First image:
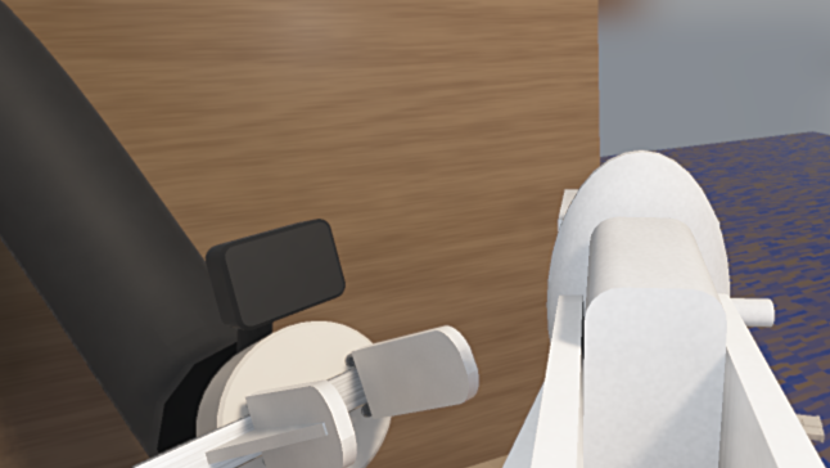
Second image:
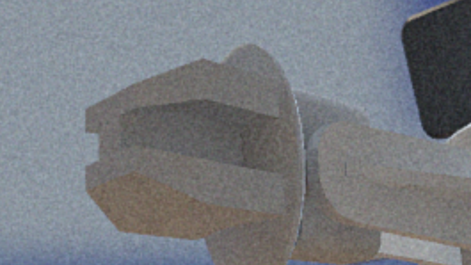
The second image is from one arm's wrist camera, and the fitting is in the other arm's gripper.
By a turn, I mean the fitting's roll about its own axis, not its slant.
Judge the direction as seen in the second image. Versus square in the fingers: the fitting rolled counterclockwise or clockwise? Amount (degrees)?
Counterclockwise, 2°
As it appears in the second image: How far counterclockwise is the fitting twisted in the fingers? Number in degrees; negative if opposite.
+2
